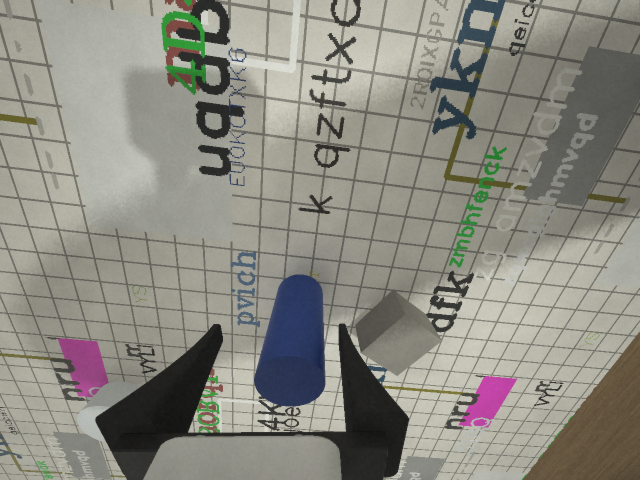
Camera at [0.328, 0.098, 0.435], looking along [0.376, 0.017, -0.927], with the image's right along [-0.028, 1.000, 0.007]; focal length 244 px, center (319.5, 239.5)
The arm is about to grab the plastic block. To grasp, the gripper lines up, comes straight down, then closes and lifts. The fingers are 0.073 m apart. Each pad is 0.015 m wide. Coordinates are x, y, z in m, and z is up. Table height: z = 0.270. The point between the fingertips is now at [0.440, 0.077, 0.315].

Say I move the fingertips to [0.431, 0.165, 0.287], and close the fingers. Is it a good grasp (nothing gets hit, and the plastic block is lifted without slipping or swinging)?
No

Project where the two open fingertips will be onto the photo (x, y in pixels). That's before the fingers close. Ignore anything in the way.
[355, 296] and [456, 296]
